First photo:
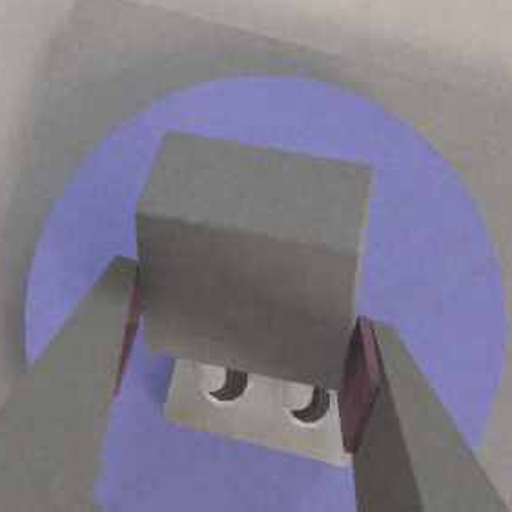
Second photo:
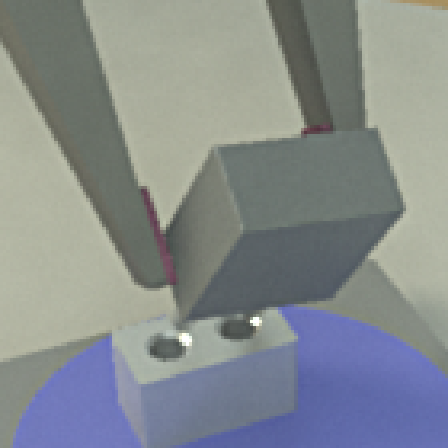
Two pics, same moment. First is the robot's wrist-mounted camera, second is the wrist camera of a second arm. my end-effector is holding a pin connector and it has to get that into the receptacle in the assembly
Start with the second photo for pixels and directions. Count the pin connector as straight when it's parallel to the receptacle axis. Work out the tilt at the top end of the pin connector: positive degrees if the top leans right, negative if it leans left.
+19°

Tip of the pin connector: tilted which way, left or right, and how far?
19° to the left

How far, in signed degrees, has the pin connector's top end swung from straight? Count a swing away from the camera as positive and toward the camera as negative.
-27°

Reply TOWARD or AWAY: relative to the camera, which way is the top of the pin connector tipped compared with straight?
TOWARD

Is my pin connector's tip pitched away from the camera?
Yes.

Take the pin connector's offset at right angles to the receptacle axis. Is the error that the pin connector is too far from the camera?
Yes

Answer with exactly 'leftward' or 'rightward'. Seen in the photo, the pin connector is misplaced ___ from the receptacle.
rightward

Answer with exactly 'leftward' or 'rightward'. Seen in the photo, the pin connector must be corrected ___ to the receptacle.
leftward

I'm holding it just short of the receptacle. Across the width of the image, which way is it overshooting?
To the right.
